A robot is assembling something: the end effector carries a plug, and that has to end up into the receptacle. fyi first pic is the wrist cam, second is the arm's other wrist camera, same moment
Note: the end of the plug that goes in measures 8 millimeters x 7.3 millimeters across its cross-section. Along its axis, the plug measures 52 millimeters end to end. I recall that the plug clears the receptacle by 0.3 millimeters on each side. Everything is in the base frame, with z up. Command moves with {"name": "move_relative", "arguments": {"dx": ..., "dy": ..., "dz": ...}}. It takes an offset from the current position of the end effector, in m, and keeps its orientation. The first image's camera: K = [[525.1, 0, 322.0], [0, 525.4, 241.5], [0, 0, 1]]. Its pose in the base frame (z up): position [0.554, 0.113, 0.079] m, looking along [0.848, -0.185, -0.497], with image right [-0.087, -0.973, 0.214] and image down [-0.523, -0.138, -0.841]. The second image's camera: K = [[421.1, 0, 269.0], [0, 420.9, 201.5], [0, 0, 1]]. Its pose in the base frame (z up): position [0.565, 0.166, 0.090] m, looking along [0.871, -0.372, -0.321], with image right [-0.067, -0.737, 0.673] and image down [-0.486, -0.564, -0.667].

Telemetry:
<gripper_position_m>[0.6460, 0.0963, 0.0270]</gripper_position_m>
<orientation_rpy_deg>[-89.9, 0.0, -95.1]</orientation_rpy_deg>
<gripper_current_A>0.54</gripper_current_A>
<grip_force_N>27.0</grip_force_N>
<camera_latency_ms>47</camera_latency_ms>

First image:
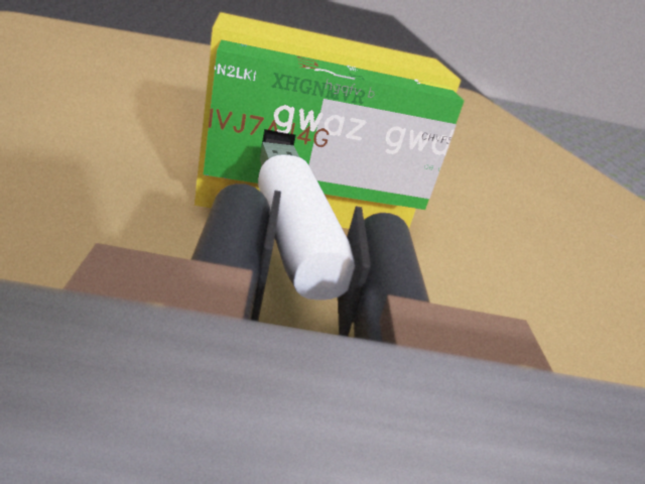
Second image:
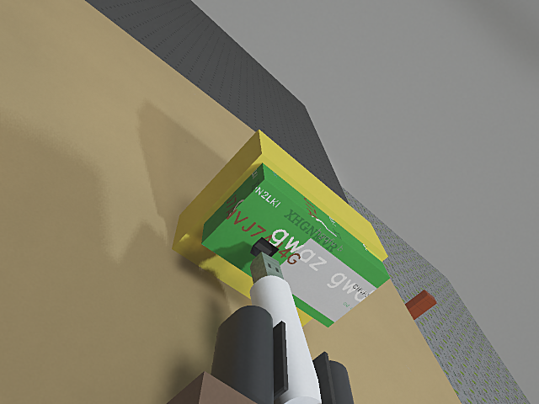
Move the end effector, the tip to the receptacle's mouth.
{"name": "move_relative", "arguments": {"dx": 0.0077, "dy": -0.0006, "dz": 0.0002}}
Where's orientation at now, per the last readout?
[-89.9, 0.0, -95.1]
